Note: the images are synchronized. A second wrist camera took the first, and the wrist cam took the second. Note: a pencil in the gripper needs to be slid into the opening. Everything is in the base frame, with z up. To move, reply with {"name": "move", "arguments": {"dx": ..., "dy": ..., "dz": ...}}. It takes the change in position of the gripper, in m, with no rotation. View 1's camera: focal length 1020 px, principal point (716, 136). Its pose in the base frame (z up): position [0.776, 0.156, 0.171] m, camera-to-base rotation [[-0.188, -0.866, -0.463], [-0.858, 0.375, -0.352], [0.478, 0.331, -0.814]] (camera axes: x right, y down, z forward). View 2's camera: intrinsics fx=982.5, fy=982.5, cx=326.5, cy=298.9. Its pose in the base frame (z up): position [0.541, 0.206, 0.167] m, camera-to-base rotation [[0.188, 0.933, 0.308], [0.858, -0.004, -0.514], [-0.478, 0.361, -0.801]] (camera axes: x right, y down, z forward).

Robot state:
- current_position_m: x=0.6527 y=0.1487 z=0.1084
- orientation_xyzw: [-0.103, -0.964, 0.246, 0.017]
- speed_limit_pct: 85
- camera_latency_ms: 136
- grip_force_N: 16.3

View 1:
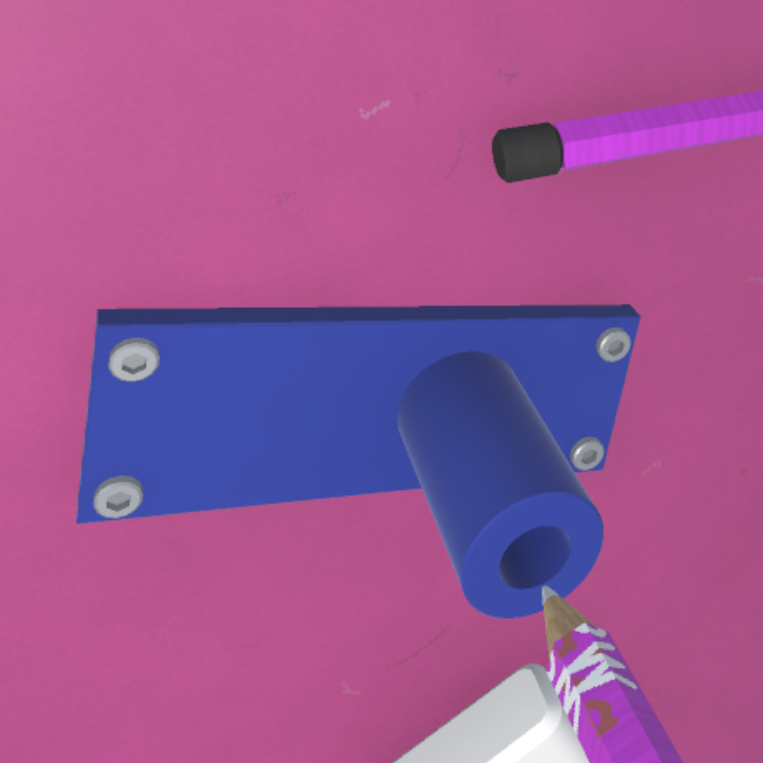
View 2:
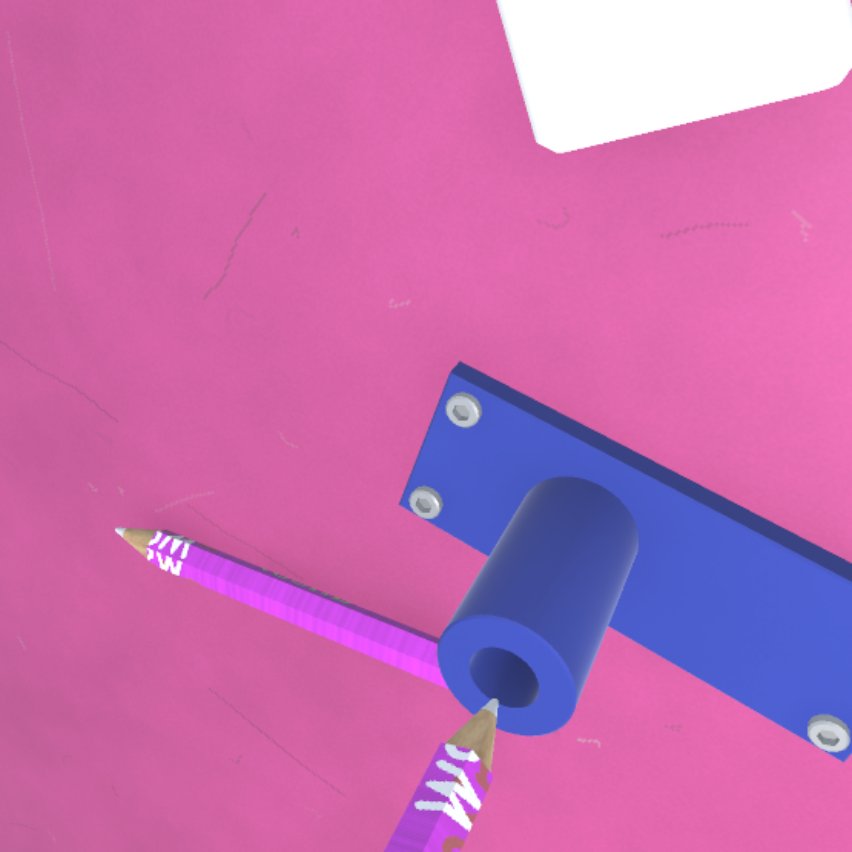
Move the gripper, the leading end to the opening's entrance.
{"name": "move", "arguments": {"dx": 0.0006, "dy": -0.0008, "dz": -0.0058}}
